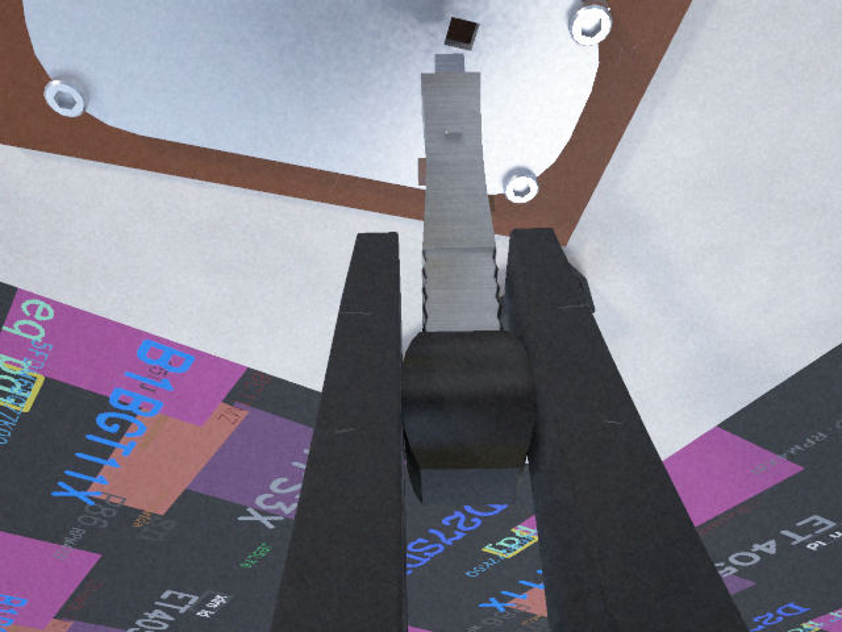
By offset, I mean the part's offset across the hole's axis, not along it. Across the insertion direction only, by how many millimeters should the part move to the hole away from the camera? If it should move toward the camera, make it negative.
-0.9 mm
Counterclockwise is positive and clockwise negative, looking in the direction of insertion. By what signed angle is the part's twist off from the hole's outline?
+16°
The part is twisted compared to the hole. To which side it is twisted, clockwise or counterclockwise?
Counterclockwise
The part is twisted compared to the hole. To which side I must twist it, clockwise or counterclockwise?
Clockwise
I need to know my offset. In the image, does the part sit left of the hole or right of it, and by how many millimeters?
Left of it, 2.7 mm
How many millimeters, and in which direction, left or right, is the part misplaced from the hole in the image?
2.7 mm, left
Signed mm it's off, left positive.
2.7 mm
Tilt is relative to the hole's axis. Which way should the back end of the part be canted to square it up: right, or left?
It should be canted right.
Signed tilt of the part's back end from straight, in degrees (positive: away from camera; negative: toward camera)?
+8°
